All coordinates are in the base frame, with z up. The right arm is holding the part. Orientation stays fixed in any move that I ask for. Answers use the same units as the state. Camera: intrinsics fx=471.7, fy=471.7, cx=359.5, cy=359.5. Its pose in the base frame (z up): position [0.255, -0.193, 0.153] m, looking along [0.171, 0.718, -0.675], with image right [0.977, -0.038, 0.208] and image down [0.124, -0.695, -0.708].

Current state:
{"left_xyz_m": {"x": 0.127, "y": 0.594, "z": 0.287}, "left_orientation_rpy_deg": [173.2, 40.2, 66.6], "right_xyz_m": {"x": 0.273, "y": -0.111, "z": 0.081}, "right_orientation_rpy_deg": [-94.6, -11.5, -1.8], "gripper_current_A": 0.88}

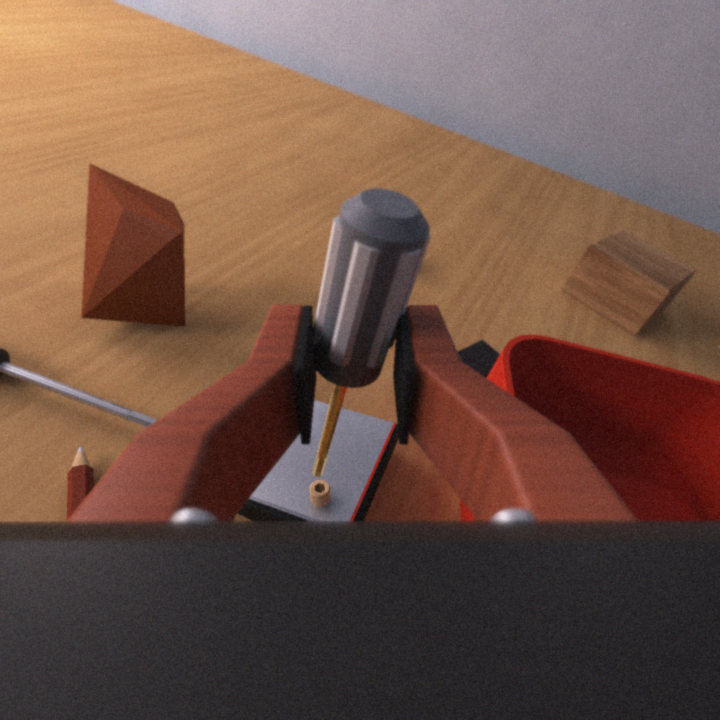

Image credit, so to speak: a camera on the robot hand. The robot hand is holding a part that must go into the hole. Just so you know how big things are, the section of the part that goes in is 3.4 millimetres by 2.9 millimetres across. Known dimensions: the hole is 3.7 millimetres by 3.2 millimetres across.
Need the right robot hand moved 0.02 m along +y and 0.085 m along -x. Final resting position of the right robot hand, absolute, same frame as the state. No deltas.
{"x": 0.188, "y": -0.091, "z": 0.081}
